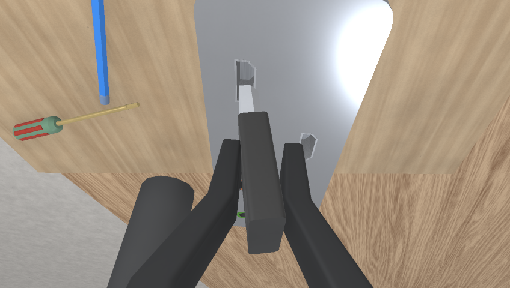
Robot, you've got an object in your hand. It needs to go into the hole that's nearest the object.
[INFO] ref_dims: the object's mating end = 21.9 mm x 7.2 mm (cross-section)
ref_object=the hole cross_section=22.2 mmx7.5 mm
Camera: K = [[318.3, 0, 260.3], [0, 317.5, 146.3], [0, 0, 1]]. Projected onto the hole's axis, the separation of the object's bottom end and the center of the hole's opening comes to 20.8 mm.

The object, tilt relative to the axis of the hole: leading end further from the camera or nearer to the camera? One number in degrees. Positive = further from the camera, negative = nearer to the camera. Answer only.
-1.4
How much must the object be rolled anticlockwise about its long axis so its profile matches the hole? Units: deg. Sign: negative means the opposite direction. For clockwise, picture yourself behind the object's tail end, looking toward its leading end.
-0.7
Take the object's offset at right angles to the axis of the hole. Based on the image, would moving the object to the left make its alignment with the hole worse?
No
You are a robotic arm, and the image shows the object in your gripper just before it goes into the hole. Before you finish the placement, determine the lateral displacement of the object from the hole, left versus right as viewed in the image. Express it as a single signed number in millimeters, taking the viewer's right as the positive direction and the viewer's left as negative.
+2.4 mm
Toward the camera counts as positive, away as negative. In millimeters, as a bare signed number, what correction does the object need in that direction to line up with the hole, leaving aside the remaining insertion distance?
-6.2
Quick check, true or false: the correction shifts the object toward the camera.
False
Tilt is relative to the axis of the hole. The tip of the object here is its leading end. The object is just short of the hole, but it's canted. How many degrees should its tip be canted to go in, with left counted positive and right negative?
-9.9°
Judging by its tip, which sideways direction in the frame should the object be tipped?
Right
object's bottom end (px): (248, 105)
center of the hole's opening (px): (245, 82)
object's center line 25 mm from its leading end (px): (255, 158)
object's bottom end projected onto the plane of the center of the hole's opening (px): (251, 72)
